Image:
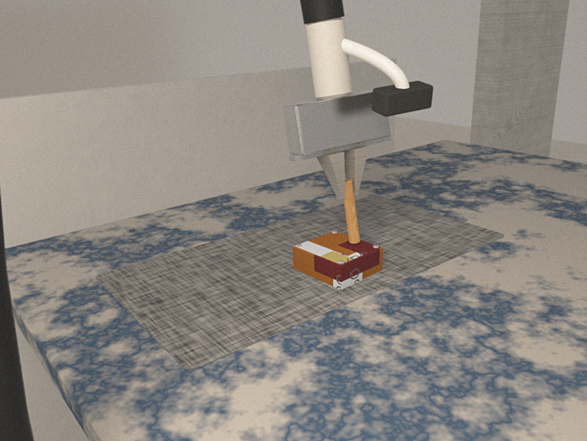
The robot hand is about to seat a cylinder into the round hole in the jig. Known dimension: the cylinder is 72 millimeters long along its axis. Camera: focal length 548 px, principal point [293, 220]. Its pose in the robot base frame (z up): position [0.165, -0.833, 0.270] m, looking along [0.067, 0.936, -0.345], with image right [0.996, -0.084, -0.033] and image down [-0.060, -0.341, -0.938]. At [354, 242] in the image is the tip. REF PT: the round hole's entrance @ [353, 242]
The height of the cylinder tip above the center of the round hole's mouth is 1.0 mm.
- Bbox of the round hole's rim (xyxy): [347, 239, 358, 244]
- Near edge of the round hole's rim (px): [353, 244]
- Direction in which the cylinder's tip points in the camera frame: [0.15, 0.96, 0.25]
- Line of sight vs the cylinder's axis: 72 degrees
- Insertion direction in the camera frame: [0.03, 0.94, 0.34]
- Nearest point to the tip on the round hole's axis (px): [353, 241]
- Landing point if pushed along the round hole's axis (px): [354, 243]
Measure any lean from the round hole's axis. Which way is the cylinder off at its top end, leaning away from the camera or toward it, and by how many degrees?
Away from the camera, 5°
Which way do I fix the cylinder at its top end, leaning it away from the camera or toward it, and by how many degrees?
Toward the camera, 5°
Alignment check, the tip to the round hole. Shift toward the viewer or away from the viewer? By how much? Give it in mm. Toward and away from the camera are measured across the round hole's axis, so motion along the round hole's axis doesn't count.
Unclear from this view: probably between 8.0 mm toward and 5.0 mm away. I'd look again from closer, or from another side.
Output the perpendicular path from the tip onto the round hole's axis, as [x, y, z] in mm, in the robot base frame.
[-1.3, 3.2, 0.0]
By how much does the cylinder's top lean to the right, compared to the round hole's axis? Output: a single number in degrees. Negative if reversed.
-8
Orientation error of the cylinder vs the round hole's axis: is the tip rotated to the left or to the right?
Right
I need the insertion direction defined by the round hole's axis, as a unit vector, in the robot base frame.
[0.00, 0.00, -1.00]
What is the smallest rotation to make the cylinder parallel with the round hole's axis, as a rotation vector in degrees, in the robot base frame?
[6, 6, 0]
